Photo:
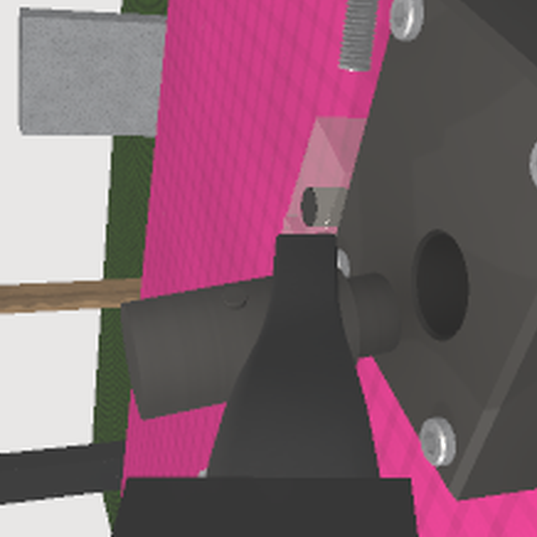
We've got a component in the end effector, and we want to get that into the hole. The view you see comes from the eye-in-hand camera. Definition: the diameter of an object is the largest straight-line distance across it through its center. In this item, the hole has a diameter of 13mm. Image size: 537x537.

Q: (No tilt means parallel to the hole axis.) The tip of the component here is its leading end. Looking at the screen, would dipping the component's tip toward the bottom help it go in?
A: Yes
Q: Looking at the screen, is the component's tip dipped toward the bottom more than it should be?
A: No
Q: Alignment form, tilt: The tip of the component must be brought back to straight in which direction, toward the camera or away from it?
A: The tip must be brought back 6° away from the camera.
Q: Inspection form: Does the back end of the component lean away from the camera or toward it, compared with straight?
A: The back end leans 6° away from the camera.
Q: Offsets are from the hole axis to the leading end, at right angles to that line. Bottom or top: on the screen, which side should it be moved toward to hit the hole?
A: top
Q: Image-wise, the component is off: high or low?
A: Low
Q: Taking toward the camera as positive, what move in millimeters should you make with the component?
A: 13.2 mm
